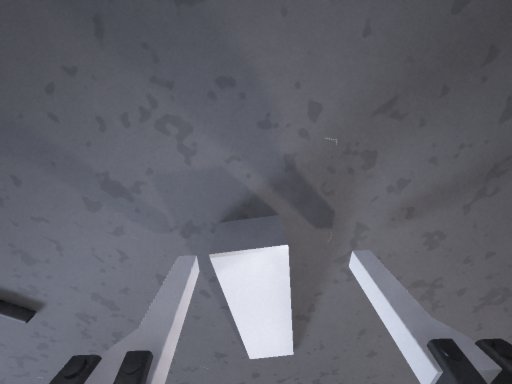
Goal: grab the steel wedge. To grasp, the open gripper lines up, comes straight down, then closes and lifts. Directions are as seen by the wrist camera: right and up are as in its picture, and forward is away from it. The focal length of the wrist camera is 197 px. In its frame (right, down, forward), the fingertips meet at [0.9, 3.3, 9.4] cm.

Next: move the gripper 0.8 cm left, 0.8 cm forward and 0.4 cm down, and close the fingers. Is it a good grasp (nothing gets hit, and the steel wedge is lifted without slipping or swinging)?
Yes

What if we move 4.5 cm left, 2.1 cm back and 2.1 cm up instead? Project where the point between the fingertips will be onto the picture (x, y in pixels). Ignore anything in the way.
[160, 225]
